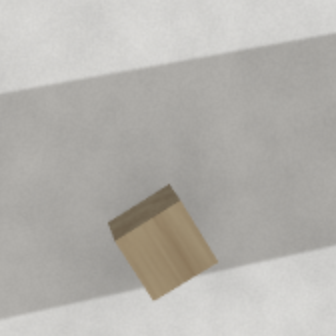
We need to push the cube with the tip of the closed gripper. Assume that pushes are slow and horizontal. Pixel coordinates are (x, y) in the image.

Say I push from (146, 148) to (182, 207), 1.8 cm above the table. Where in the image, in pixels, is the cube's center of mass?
(161, 241)

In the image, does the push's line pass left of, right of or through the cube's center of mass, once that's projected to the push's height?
Right of it

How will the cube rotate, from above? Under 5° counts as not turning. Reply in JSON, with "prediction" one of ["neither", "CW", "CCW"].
{"prediction": "CW"}
